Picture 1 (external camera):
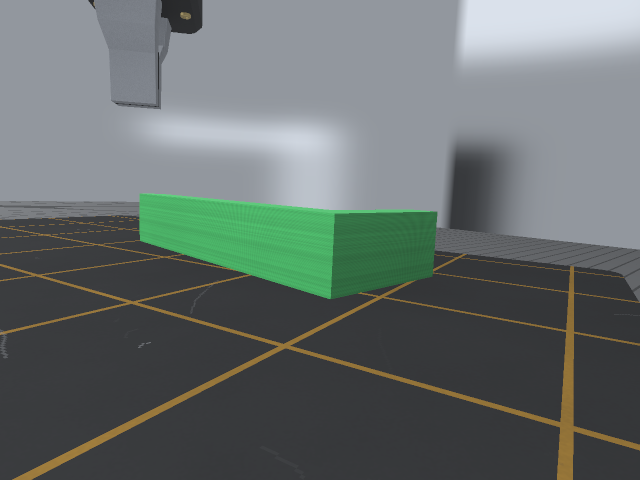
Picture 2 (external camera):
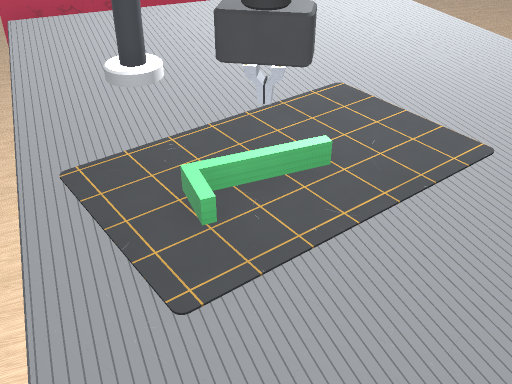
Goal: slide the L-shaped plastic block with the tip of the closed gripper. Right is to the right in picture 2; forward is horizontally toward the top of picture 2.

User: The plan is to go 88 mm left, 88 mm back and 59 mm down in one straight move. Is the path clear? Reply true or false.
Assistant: false
